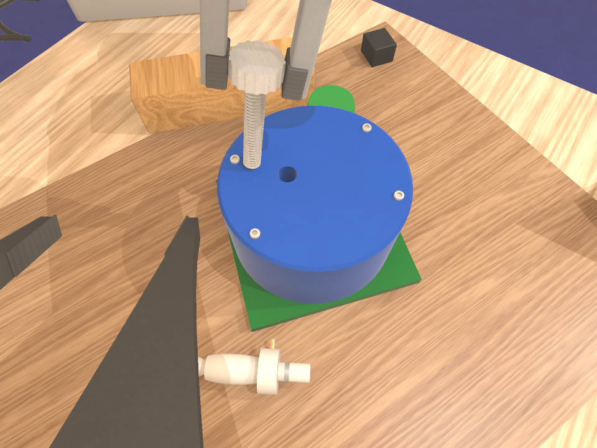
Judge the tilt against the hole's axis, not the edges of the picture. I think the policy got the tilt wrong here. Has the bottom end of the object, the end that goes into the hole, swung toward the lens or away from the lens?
toward
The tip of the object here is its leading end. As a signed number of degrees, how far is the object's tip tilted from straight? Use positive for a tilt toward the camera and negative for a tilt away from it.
+6°
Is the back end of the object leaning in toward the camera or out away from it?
away
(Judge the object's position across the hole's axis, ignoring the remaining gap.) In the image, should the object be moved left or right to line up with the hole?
Right
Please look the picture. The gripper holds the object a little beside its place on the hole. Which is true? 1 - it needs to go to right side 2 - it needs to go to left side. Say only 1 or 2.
1
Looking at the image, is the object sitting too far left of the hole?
Yes
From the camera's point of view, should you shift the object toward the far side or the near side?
The near side
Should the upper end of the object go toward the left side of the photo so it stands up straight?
Yes
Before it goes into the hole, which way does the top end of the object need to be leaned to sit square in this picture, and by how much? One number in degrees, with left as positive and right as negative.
9°
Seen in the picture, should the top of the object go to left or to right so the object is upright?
left
